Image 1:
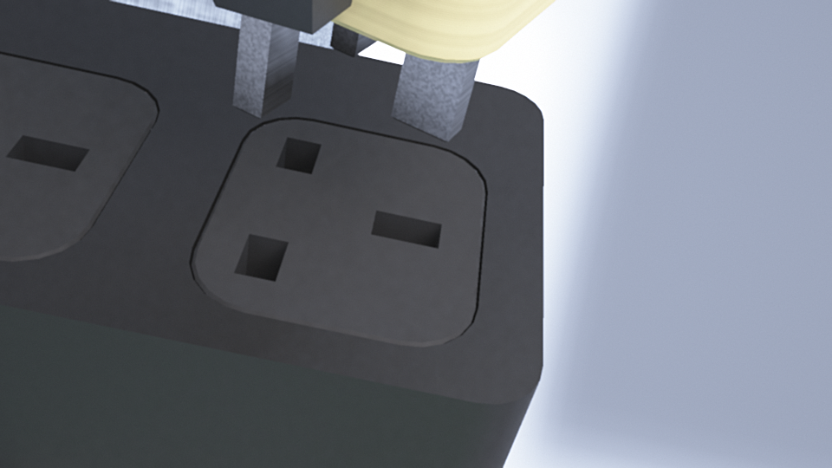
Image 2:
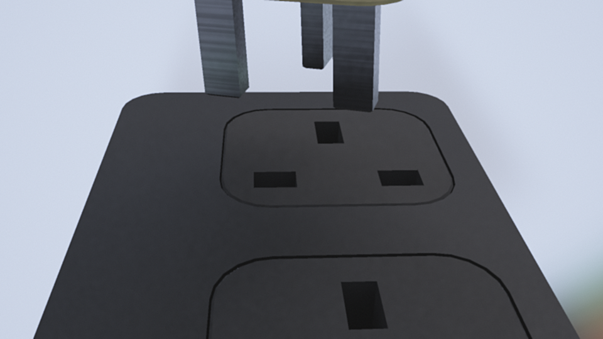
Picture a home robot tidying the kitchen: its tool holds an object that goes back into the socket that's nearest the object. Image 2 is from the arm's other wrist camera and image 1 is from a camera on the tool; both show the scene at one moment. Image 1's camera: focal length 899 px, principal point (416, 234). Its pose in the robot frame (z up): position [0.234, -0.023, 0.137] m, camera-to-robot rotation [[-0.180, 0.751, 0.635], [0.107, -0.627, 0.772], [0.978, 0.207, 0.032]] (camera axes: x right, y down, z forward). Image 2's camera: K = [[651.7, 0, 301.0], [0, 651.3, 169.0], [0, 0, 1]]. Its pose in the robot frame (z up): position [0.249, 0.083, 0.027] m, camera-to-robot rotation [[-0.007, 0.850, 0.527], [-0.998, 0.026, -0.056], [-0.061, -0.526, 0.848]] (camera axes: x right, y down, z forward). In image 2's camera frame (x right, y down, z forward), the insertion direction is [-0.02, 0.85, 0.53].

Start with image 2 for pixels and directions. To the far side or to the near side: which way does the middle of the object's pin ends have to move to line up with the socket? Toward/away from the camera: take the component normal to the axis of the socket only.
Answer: far side
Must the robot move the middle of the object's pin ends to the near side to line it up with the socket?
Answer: no
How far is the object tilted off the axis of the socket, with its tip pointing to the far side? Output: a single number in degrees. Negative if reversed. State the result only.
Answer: -1
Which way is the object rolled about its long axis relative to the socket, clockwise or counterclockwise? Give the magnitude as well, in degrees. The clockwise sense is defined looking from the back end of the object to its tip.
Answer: clockwise, 21°
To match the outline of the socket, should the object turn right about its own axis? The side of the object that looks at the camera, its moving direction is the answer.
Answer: yes
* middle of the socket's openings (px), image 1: (351, 217)
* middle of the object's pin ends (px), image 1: (373, 102)
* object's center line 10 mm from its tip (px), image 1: (388, 31)
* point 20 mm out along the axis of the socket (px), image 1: (374, 91)
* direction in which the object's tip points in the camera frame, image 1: [-0.20, 0.77, 0.61]
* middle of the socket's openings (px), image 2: (332, 151)
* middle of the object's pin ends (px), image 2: (307, 77)
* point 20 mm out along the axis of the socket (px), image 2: (338, 50)
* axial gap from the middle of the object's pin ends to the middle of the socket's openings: 15.0 mm
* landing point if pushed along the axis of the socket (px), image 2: (304, 151)
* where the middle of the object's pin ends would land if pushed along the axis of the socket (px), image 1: (357, 193)
